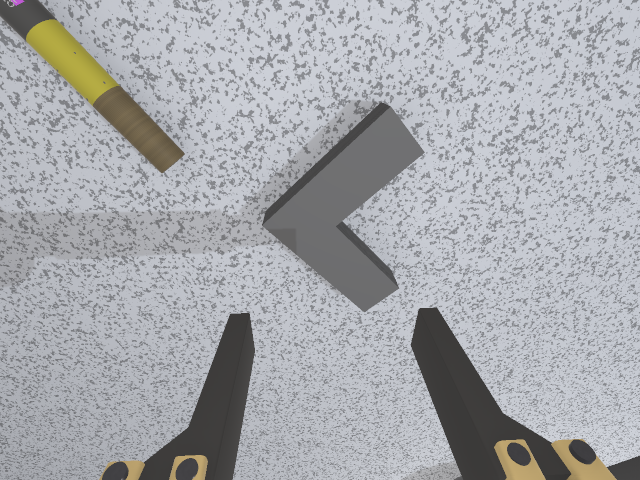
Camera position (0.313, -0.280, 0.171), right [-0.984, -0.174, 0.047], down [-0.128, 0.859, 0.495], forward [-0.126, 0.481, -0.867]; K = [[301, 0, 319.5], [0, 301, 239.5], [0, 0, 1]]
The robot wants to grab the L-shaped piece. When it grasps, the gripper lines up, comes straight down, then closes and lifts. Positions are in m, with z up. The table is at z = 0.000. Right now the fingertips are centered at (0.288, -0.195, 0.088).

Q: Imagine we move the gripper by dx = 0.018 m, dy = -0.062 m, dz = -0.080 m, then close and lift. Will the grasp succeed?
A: No.
